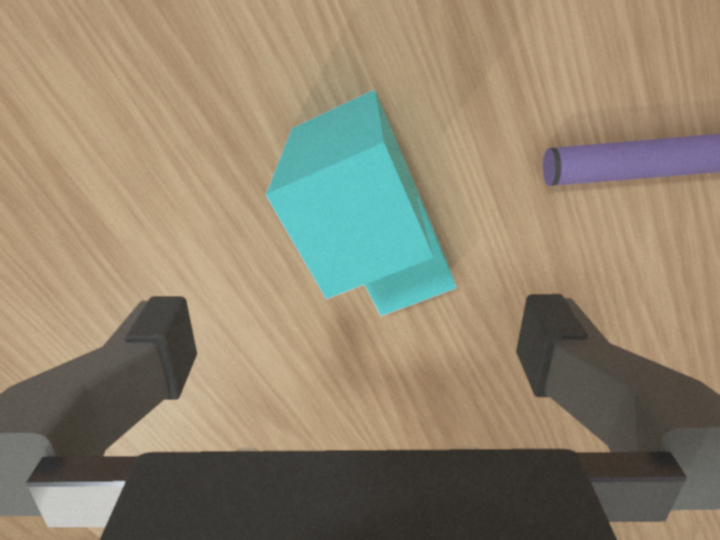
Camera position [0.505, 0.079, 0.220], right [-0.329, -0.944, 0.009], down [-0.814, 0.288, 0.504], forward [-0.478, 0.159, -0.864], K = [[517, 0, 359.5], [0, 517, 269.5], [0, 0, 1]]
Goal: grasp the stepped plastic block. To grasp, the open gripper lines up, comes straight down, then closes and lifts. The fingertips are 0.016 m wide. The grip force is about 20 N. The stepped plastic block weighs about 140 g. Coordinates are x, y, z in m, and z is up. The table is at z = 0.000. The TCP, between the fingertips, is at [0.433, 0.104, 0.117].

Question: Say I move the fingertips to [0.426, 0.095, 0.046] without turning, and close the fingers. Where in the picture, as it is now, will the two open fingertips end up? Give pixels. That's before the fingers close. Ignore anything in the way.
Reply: [276, 219] and [495, 218]

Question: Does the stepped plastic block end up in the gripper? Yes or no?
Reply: Yes

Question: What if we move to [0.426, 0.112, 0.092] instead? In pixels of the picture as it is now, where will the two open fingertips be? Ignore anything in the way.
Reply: [204, 302] and [475, 300]

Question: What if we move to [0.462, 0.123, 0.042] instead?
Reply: [162, 150] and [393, 149]

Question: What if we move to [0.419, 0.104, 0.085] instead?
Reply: [242, 300] and [500, 298]
